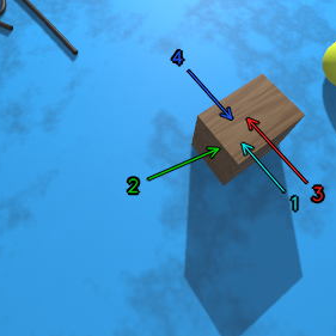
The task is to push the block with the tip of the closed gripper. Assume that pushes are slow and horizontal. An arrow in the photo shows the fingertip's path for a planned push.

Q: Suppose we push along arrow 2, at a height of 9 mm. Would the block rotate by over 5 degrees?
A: No.
